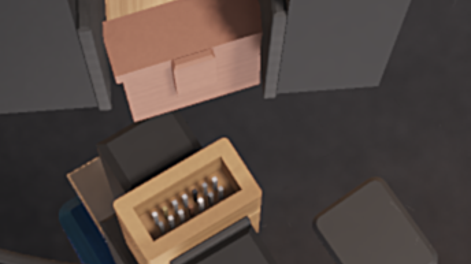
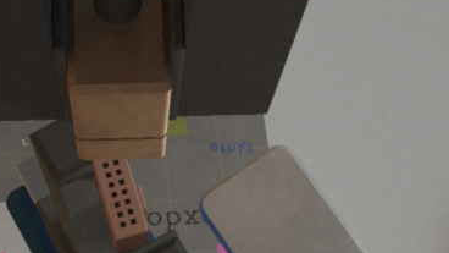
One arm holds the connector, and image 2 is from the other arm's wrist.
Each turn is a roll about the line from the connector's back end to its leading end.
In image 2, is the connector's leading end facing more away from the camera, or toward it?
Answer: toward

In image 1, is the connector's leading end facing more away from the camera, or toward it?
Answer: away

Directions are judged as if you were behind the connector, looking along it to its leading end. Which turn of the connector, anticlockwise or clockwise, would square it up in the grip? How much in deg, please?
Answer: clockwise, 13°
